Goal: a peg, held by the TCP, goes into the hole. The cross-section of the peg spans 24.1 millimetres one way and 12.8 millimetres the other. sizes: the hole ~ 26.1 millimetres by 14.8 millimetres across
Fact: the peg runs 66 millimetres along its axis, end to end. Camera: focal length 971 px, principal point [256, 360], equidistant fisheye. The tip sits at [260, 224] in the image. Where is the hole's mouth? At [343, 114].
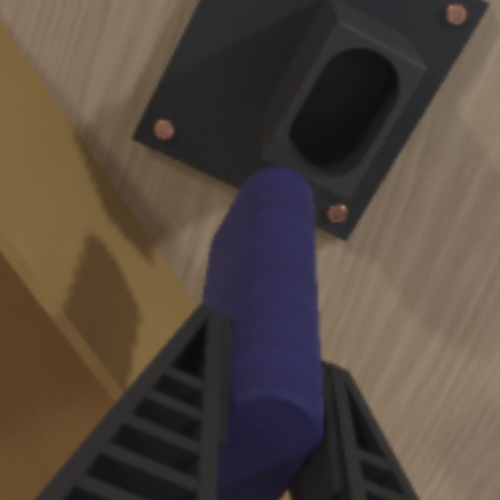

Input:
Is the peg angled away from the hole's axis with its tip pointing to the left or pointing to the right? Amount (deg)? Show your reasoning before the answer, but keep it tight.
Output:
Tip at [260, 224]
50 mm back along its center line: [250, 391]
If it were straight, that would be at [257, 372]
The difference has a component of 8.8 px to the left
At about 7.63 px/mm, that's 8.8 / 7.63 = 1.2 mm
Its back end leans asin(1.2 / 50) = 1° that way, so its tip points to the right
Final answer: 1° right
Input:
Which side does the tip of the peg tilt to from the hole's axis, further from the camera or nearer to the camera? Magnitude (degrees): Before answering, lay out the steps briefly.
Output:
If it were straight, the peg would be seen about 23° from end-on
It's seen about 26° from end-on
Its back end leans 26 - 23 = 3° further from the camera, so its tip points nearer to the camera
Final answer: 3° nearer
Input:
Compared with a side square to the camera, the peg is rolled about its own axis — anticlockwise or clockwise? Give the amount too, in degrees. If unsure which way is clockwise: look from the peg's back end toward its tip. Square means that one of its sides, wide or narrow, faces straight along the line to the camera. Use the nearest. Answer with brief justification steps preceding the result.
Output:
Across its tip, its midline runs from [232, 210] to [288, 237]
Square to the camera, that would run from [229, 222] to [292, 226]
So it's rolled about 25° clockwise
Final answer: 25° clockwise
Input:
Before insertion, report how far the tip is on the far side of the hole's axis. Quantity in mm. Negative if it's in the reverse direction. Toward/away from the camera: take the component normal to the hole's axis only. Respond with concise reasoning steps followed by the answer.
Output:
Tip at [260, 224], hole at [343, 114]
Gap along the axis ≈ 11.9 mm
Pushed straight in, it lands at [261, 199]
Its miss has a component of 78.0 px further from the camera
Scale that way ≈ 5.14 px/mm
Offset = 78.0 / 5.14 = 15.2 mm
Final answer: +15.2
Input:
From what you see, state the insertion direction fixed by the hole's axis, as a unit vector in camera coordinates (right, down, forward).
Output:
[0.01, -0.51, 0.86]
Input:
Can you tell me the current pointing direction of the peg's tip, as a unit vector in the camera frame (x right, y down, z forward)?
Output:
[0.03, -0.56, 0.83]
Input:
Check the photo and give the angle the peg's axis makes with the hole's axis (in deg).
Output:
4
